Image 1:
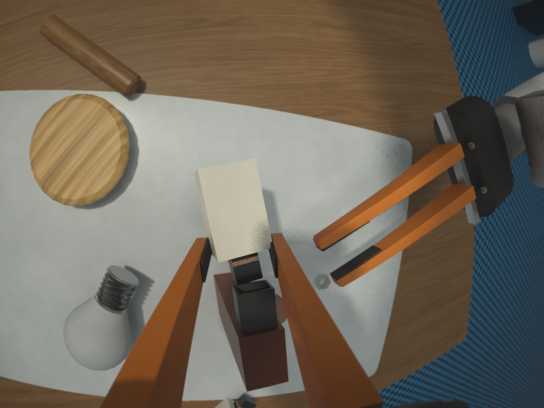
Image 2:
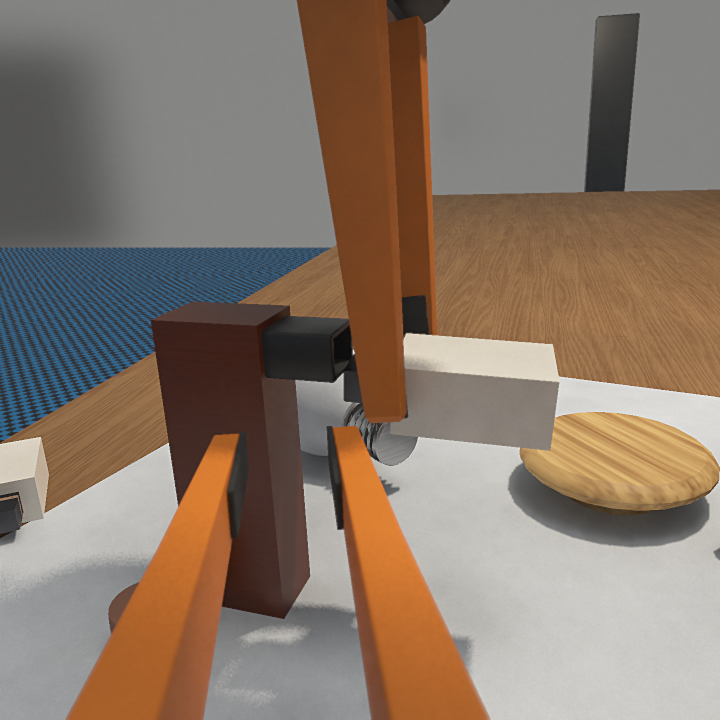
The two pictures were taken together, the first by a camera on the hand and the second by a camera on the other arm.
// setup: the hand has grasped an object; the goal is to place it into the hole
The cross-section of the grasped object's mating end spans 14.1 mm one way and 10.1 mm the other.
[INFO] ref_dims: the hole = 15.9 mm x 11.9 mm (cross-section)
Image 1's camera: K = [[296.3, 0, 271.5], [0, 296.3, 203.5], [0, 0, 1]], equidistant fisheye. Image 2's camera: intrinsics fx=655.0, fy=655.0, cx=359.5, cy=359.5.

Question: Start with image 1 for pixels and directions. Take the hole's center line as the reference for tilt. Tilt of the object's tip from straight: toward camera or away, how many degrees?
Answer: Toward, 2°
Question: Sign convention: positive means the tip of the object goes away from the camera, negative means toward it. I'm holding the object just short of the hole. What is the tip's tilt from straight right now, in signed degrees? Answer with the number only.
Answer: -2
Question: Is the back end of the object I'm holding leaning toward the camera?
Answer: No.
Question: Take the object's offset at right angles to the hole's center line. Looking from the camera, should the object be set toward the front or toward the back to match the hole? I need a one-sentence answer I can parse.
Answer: It should be set toward the front.
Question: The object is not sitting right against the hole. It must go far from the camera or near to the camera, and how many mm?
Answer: Near to the camera, by 8.5 mm.
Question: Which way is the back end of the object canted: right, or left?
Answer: It's canted left.
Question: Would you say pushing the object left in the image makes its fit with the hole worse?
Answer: Yes
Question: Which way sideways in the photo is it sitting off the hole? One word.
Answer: left
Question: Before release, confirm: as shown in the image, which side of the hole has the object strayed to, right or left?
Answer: Left
